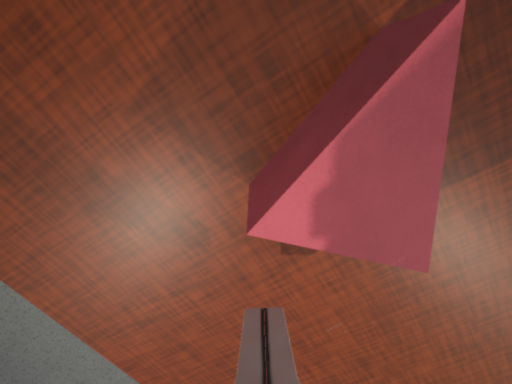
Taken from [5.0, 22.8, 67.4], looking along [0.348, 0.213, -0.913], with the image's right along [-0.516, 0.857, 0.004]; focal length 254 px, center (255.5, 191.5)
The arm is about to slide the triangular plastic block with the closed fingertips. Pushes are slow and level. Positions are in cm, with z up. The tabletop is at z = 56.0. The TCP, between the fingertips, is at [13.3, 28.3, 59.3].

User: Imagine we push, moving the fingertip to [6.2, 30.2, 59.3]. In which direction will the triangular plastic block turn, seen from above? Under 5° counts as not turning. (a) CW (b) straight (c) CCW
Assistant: c

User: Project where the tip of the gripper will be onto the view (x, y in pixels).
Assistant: [410, 220]

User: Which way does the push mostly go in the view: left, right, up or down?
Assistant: right
